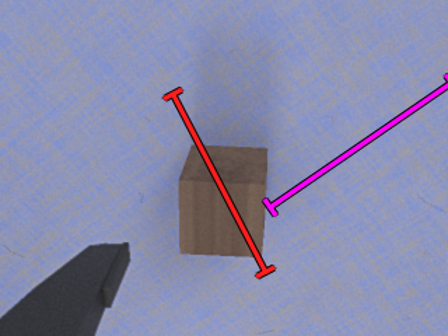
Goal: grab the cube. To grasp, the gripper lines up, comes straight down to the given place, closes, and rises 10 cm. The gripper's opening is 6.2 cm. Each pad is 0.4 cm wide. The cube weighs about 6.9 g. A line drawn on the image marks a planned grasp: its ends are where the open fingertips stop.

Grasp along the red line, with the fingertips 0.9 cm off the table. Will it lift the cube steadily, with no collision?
Yes
